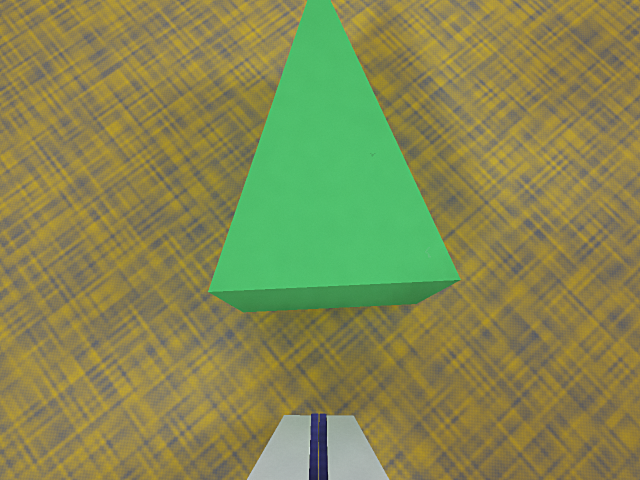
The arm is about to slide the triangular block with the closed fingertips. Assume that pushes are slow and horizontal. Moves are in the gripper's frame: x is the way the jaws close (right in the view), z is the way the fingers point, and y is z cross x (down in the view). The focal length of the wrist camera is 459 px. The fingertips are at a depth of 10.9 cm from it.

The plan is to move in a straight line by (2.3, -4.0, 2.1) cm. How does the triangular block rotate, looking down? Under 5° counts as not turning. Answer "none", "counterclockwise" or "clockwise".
counterclockwise

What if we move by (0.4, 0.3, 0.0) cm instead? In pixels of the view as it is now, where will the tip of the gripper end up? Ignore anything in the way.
(334, 436)
